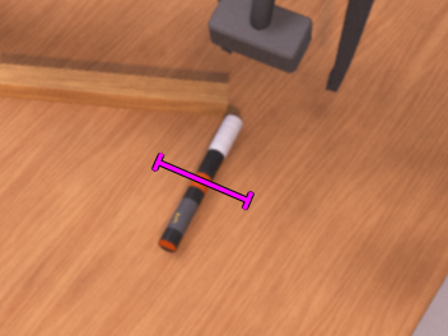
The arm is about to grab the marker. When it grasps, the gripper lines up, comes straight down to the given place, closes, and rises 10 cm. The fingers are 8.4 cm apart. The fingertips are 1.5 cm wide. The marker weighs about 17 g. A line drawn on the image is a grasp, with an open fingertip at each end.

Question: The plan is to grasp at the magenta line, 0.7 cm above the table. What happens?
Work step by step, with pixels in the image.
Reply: Open fingertips: [157, 162] and [248, 200]
Way in: clear.
The fingers overlap it by 0.9 cm from their tips.
Width at the pads: 1.6 cm
Once gripped, the pads press on it head-on.
Weight: about 17 g
Center of mass: [202, 180], 0.0 cm horizontally from the middle of where it's gripped
The pads can hold that.
Answer: It's held firmly, and lifts cleanly.
